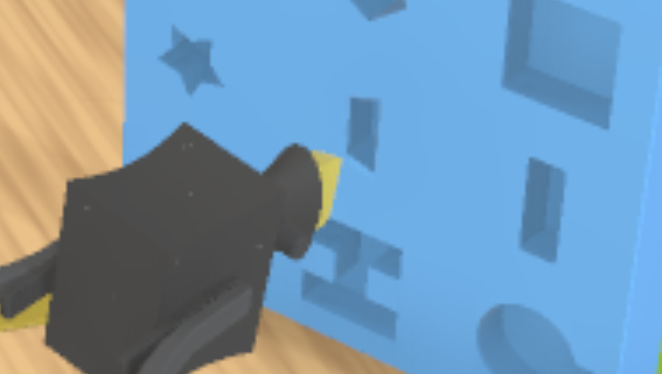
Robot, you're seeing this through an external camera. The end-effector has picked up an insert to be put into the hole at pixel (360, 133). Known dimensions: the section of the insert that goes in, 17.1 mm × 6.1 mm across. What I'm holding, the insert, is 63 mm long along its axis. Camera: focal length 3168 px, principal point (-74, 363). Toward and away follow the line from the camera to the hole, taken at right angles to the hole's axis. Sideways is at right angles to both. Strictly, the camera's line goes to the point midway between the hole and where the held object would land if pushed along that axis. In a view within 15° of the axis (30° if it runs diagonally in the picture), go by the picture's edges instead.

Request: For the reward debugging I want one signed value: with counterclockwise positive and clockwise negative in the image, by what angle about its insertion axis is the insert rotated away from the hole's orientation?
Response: -6°

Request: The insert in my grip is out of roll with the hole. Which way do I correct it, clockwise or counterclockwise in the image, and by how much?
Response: Counterclockwise, by 6°.

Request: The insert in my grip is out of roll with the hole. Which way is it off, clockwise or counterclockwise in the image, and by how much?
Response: Clockwise, by 6°.

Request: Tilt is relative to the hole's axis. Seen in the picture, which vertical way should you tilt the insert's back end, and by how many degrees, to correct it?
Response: Down, 8°

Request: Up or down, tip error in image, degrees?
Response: Down 8°

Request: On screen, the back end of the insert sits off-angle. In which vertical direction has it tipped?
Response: Up

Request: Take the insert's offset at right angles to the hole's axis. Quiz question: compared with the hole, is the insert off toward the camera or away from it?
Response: Toward it

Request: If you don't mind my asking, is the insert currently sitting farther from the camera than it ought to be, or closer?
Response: closer
